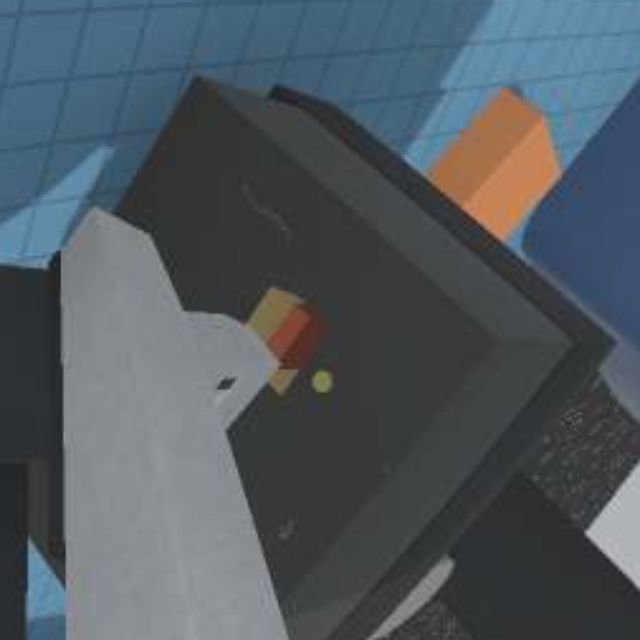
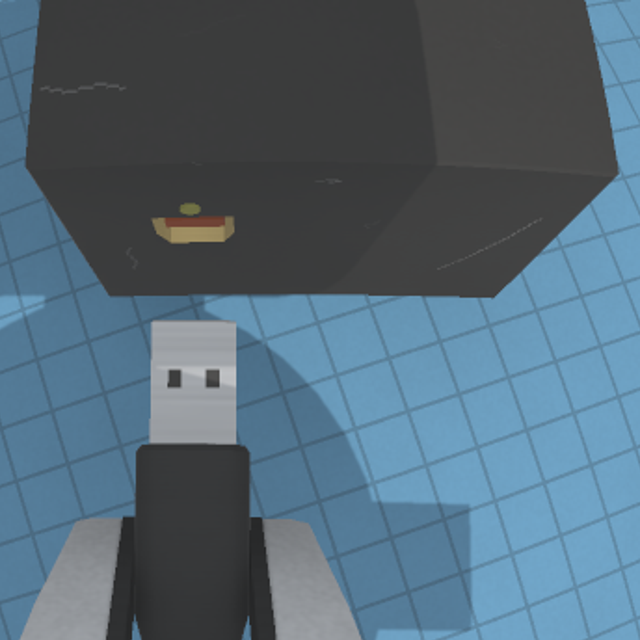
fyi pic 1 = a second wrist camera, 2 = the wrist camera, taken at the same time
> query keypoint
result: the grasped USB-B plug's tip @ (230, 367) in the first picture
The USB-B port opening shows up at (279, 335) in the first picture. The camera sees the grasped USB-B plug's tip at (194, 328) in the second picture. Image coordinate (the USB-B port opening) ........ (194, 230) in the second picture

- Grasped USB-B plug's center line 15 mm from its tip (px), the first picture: (112, 365)
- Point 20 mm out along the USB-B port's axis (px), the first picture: (142, 329)
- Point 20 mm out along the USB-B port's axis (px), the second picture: (193, 414)
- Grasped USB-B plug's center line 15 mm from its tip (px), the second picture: (192, 480)
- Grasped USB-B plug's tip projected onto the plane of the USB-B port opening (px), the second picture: (194, 215)
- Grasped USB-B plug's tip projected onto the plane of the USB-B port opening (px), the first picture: (306, 367)

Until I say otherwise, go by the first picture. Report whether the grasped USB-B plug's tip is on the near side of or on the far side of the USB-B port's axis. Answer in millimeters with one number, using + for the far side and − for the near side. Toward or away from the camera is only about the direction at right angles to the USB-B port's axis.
-3.1

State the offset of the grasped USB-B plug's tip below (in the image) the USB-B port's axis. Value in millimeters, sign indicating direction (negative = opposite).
3.0

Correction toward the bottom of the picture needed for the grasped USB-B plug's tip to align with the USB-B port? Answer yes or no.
No
